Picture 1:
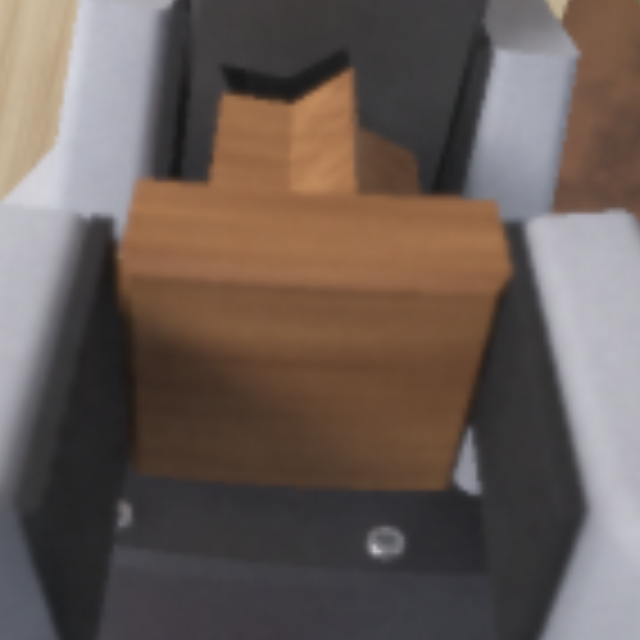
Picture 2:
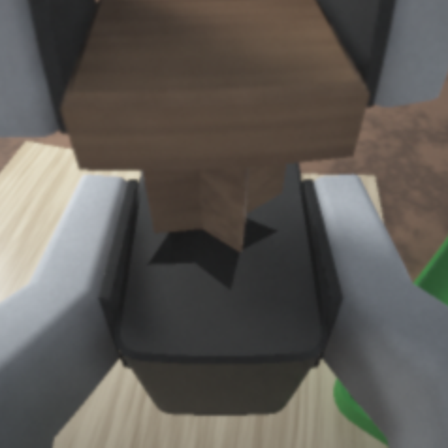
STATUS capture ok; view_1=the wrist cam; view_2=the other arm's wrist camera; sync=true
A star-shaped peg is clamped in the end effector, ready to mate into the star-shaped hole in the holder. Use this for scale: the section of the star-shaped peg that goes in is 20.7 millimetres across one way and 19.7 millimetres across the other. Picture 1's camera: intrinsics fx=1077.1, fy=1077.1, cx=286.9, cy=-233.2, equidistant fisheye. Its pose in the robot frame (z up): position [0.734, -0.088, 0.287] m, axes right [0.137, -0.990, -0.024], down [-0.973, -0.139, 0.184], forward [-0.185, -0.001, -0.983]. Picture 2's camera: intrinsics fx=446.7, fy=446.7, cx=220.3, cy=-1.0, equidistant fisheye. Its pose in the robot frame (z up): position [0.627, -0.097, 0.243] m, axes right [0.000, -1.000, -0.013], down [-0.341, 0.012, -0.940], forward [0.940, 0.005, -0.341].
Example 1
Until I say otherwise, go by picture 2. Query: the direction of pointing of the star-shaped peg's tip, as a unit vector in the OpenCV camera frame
[0.00, 0.89, 0.46]

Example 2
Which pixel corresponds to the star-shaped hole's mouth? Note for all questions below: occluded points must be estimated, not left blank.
[208, 232]

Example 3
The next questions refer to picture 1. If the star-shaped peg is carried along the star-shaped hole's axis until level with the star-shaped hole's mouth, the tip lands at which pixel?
[308, 111]

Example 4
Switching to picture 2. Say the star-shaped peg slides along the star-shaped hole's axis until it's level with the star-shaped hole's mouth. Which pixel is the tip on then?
[213, 222]

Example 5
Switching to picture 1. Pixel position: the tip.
[307, 150]

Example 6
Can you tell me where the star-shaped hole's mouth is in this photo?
[298, 125]

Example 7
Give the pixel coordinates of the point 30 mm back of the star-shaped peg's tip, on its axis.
[302, 378]

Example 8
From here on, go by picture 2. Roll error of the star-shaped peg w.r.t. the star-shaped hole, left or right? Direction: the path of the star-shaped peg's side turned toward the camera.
right

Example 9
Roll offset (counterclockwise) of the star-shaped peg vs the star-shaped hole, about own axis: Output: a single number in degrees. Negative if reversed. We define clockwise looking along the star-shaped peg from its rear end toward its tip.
+4

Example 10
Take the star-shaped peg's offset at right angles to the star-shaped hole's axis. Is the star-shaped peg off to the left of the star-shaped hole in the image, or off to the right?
It's off to the right.

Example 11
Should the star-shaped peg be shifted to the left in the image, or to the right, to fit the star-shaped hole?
It should be shifted to the left.

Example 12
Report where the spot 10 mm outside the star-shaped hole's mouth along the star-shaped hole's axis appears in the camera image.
[206, 195]

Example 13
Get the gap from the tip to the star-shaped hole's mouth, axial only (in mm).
7 mm

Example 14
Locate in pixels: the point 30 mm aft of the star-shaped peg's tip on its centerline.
[209, 32]

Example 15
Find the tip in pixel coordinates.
[212, 197]

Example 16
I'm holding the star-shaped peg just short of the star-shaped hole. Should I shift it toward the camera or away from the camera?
I should shift it toward the camera.

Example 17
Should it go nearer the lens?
Yes
